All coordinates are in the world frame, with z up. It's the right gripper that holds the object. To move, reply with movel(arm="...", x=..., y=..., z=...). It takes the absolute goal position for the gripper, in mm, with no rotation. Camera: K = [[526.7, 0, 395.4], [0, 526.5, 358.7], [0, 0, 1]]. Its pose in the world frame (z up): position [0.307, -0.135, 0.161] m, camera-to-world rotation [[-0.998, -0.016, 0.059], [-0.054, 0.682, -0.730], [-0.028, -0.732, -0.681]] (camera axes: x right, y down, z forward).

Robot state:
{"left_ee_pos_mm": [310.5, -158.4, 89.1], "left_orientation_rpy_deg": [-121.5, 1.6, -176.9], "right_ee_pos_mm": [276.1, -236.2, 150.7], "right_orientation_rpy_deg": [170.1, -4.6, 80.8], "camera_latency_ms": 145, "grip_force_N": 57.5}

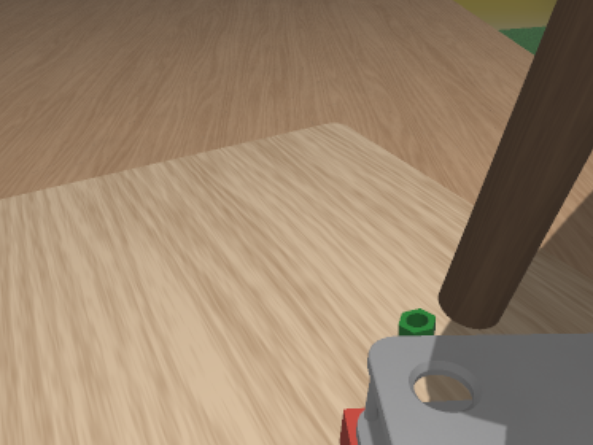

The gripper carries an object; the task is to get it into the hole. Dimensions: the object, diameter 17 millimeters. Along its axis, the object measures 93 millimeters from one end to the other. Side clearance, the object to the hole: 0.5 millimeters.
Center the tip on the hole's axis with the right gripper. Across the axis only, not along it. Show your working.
Now at [276.1, -236.2, 150.7]
Move by [0.0, 0.1, 0.0]
x: 276.1 + 0.0 = 276.1
y: -236.2 + 0.1 = -236.1
z: 150.7 + 0.0 = 150.7
=> movel(arm="right", x=276.1, y=-236.1, z=150.7)
